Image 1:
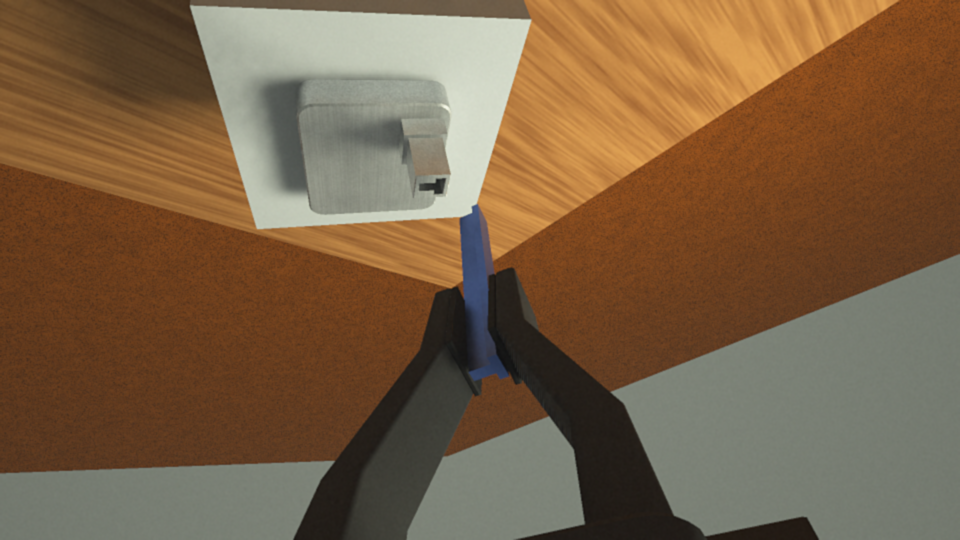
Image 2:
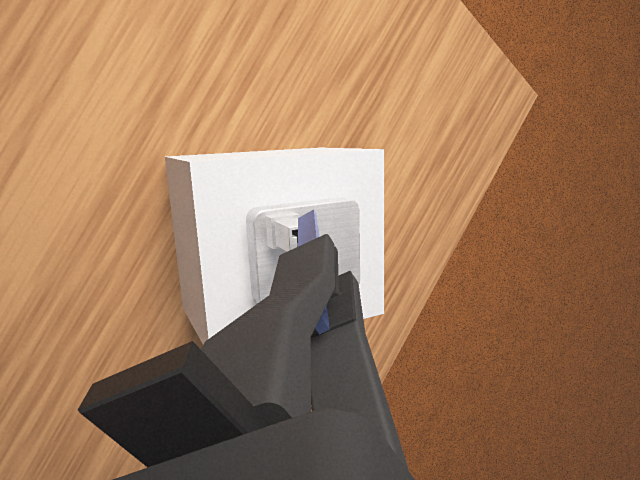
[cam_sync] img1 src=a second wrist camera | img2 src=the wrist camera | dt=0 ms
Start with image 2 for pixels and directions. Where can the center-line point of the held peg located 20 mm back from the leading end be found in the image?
(311, 237)
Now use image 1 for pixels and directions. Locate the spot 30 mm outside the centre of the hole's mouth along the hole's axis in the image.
(443, 247)
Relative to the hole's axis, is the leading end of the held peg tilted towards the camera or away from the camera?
Away
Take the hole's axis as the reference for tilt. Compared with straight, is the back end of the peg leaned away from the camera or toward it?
Toward the camera
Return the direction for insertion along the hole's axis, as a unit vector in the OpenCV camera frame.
[-0.20, -0.86, 0.46]
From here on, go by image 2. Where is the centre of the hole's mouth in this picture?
(301, 238)
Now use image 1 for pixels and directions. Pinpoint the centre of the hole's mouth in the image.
(431, 187)
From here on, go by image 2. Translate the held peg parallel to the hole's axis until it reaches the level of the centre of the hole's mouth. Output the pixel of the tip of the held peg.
(295, 215)
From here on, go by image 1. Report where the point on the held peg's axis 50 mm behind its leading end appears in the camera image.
(479, 292)
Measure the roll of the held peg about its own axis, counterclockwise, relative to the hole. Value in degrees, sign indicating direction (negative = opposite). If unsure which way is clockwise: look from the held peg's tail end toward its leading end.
31
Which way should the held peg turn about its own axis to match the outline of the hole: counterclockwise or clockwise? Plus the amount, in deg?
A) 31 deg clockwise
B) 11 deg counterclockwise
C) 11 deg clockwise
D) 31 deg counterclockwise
A
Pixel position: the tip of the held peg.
(471, 217)
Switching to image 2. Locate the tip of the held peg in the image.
(310, 221)
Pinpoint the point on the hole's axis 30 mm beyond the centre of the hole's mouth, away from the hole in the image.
(326, 250)
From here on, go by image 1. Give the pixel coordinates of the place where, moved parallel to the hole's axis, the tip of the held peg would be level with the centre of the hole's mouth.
(463, 181)
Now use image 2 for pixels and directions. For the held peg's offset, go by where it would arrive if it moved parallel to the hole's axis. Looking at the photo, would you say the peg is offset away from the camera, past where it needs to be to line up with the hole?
No
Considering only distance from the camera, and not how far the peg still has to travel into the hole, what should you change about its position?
Move it farther from the camera
